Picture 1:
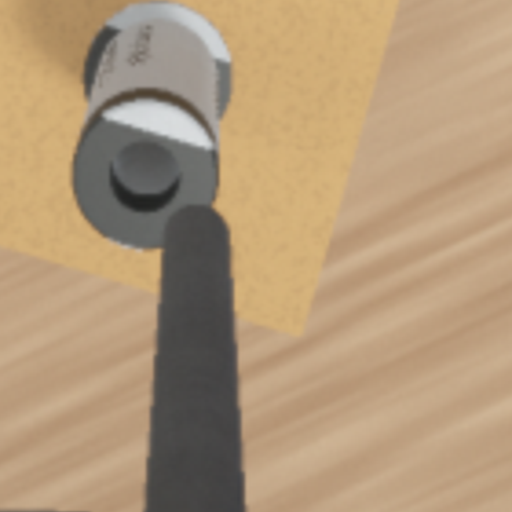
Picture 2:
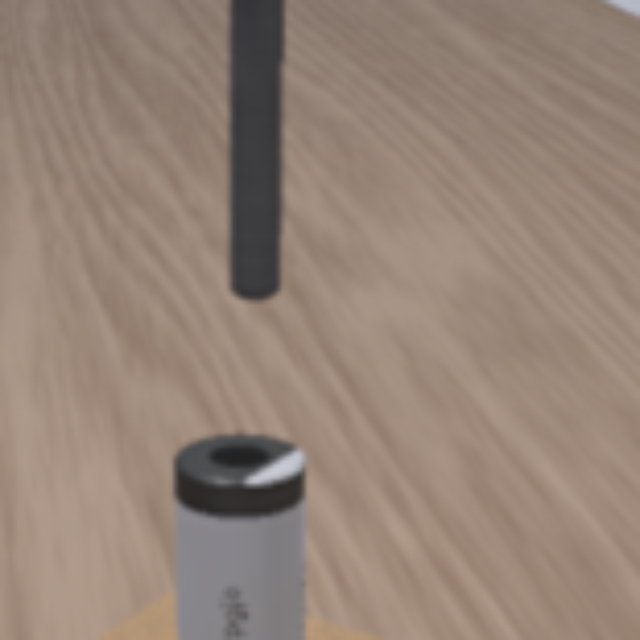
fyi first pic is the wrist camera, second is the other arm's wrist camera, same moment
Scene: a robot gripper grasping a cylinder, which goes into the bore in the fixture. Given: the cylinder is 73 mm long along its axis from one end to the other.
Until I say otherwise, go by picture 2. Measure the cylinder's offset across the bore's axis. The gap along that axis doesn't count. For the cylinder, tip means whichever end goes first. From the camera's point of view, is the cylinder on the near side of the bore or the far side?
The near side.

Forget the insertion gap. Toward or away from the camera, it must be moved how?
Away from the camera

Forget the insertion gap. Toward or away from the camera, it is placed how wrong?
Too much toward the camera

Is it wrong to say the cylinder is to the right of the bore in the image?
No

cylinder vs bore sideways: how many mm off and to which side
2 mm, right

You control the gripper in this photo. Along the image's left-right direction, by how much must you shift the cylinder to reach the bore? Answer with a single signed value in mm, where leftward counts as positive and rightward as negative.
+2 mm
